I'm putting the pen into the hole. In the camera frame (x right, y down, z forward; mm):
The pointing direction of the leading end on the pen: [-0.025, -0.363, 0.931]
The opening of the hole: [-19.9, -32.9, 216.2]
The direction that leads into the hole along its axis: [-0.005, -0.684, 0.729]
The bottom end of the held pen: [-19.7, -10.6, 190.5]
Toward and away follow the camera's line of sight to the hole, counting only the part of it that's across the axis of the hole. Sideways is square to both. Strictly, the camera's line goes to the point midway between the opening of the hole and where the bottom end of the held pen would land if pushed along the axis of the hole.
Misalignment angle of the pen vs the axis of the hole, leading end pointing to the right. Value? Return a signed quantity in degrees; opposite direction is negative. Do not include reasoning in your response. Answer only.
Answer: 2

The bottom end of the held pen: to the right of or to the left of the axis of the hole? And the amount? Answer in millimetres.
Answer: Left, 0.2 mm

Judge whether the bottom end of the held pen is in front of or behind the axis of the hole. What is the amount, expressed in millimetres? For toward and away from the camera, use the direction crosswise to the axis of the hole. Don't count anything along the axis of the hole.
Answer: In front, 1.3 mm

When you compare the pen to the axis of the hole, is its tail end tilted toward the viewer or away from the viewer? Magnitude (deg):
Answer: Toward, 22 degrees
